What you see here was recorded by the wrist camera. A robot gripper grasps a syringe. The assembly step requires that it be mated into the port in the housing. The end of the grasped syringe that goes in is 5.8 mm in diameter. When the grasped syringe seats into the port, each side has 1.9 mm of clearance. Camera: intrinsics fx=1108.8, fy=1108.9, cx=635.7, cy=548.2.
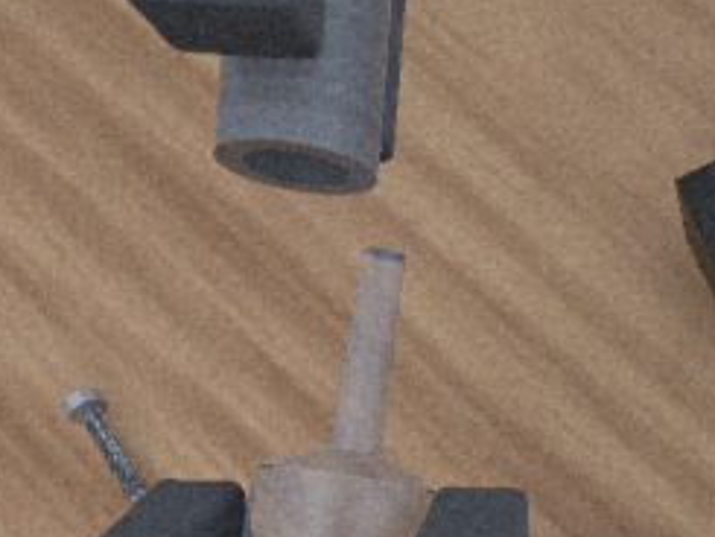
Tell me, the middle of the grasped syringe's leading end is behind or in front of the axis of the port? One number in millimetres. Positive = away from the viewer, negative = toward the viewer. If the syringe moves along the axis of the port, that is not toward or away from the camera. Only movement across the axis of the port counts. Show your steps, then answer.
Tip at [384, 254], port at [297, 169]
Gap along the axis ≈ 2.2 mm
Pushed straight in, it lands at [385, 234]
Its miss has a component of 50.6 px away from the viewer
Scale that way ≈ 2.83 px/mm
Offset = 50.6 / 2.83 = 17.9 mm
Answer: +17.9
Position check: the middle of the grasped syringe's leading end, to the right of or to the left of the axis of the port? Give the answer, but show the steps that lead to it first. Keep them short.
Tip at [384, 254], port at [297, 169]
Gap along the axis ≈ 2.2 mm
Pushed straight in, it lands at [385, 234]
Its miss has a component of 93.0 px to the right
Scale that way ≈ 10.46 px/mm
Offset = 93.0 / 10.46 = 8.9 mm
Answer: right
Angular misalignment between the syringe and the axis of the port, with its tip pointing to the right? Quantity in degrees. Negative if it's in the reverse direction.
+4
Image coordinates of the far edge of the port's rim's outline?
[298, 184]
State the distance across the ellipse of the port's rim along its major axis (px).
112
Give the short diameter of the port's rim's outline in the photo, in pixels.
32
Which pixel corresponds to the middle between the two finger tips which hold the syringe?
[346, 535]
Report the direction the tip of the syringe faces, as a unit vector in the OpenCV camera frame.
[0.14, -0.99, 0.03]
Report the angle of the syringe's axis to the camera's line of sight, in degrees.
76
